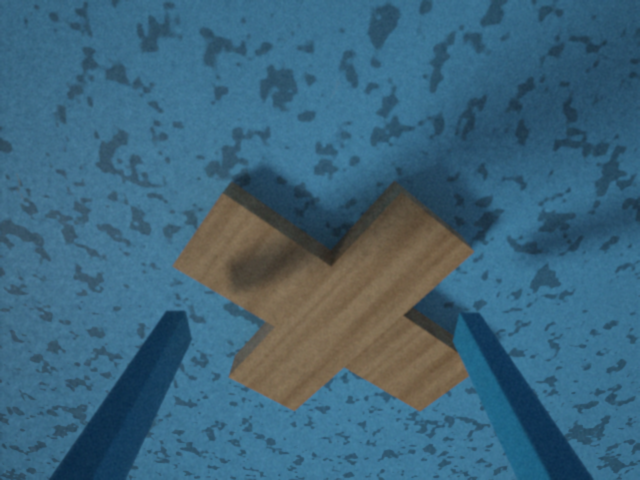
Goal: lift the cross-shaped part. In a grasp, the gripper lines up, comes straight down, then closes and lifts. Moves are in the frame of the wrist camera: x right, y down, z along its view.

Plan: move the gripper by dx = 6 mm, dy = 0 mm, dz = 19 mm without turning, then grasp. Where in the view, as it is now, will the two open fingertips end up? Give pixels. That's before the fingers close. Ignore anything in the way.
(228, 312) and (452, 314)

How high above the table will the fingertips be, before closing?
8 mm

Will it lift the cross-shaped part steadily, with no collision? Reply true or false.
true

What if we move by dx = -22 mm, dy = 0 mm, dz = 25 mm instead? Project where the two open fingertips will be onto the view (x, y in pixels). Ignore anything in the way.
(153, 308) and (364, 309)

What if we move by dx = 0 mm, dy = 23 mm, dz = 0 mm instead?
(189, 406) and (455, 408)

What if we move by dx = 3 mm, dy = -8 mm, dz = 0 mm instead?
(198, 296) and (465, 298)

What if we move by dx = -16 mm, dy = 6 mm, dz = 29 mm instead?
(174, 323) and (379, 324)
